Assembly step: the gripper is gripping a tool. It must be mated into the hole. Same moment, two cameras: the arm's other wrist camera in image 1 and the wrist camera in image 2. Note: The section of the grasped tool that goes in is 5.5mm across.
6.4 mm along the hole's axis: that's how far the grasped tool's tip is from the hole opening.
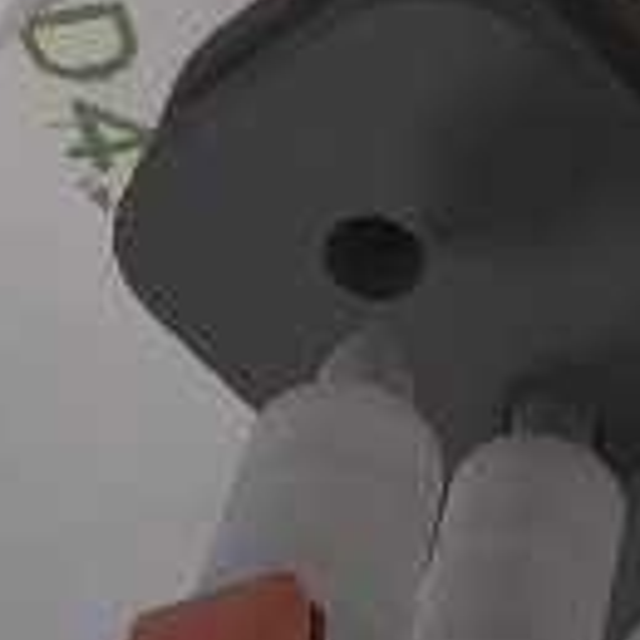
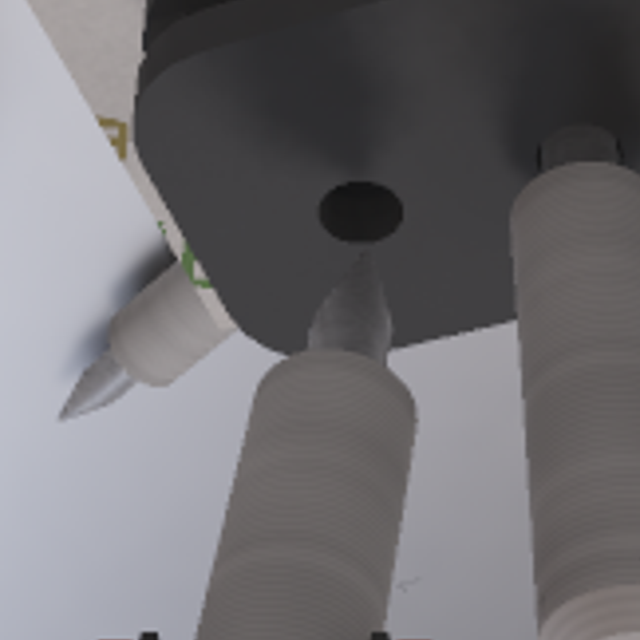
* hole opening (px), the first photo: (373, 258)
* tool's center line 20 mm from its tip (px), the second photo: (329, 442)
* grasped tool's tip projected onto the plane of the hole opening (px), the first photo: (404, 257)
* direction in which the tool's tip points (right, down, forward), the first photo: [0.16, -0.57, 0.81]
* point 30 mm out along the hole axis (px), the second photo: (361, 529)
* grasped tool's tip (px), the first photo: (384, 320)
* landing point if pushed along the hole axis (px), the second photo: (366, 194)
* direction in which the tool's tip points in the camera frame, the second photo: [0.16, -0.72, 0.67]
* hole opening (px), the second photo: (360, 212)
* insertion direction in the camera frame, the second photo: [0.03, -0.80, 0.60]
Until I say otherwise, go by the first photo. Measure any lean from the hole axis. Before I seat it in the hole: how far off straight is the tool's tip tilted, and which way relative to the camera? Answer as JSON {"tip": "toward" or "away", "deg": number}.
{"tip": "away", "deg": 10}
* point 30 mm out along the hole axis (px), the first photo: (266, 588)
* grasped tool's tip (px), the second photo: (367, 255)
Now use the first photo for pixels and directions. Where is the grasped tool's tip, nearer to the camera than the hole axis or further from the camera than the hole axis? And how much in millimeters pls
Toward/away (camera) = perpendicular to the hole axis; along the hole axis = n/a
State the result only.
1 mm nearer
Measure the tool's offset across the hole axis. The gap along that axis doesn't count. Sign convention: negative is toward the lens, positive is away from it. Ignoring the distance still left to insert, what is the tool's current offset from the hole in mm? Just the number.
-1
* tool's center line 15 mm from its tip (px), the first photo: (349, 448)
